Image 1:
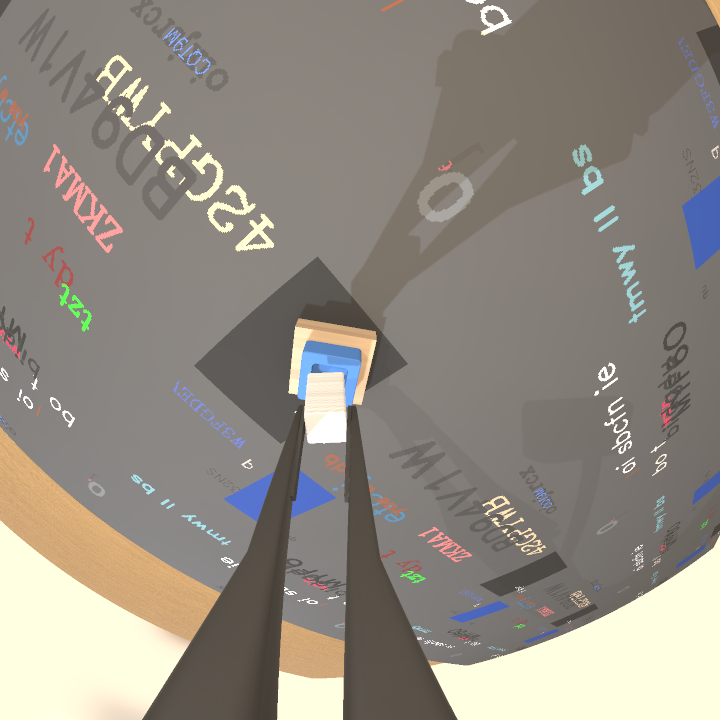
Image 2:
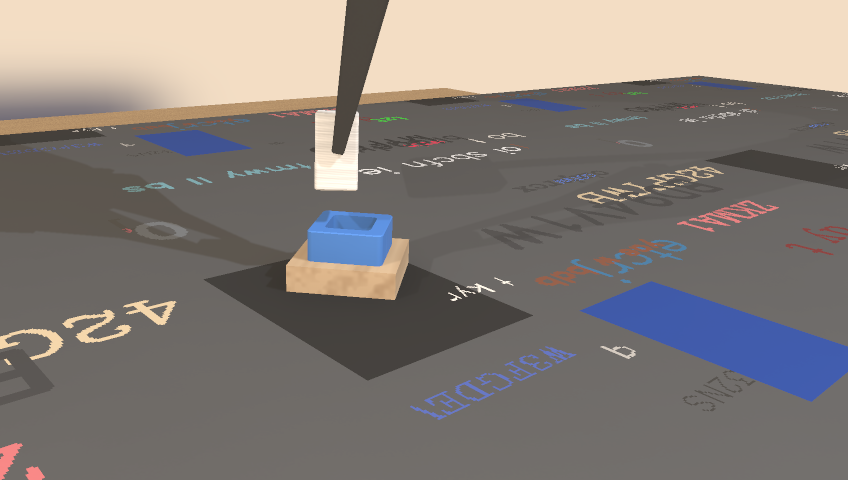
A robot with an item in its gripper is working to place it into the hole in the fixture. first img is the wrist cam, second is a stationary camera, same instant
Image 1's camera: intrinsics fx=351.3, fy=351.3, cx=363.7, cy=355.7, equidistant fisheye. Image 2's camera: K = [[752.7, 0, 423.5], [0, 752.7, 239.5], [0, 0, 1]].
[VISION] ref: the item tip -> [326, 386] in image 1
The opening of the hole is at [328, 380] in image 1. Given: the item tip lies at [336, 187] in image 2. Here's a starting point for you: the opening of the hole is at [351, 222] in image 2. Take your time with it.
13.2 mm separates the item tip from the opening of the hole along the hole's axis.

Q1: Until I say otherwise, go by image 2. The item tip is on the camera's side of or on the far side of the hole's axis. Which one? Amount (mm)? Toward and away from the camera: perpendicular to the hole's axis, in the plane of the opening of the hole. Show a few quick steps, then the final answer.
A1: Image 2: leading end at [336, 187], hole at [351, 222]
Image 1: leading end at [326, 386], hole at [328, 380]
Let g be the gap along the axis, d the offset away from image 2's camera, and s the offset to the right in image 2
s ≈ -5.7 mm
In image 2 it looks 12.9 mm out along the axis: 0.96 g + 0.3 d = 12.9
In image 1 it looks -0.2 mm across the axis (right is positive): 0.98 d + 0.19 s = -0.2
Solving: g = 13.2 mm, d = 0.9 mm
=> far side, 0.9 mm

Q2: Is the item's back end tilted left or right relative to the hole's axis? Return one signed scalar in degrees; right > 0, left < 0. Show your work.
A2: Leading end at [336, 187]
10 mm back along its center line: [336, 160]
If it were straight, that would be at [336, 160]
The difference has a component of 0.1 px right
At about 2.77 px/mm, that's 0.1 / 2.77 = 0.0 mm
Its back end leans asin(0.0 / 10) = 0° that way
=> 0

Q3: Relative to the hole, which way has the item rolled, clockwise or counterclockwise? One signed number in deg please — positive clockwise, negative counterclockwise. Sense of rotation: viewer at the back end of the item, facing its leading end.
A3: -11

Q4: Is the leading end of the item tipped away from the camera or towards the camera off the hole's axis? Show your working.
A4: If it were straight, the item would be seen about 75° from end-on
It's seen about 80° from end-on
Its back end leans 80 - 75 = 5° away from the camera, so its leading end points towards the camera
=> towards

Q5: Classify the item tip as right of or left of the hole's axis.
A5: left
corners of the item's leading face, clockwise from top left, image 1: [308, 373], [342, 372], [343, 399], [311, 400]
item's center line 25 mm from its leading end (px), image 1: [326, 424]
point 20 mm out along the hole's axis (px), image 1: [323, 406]
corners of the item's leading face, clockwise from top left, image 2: [317, 183], [356, 184], [356, 191], [315, 190]
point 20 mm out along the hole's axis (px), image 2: [352, 170]
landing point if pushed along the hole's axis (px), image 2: [336, 221]
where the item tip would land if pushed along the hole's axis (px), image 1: [329, 370]
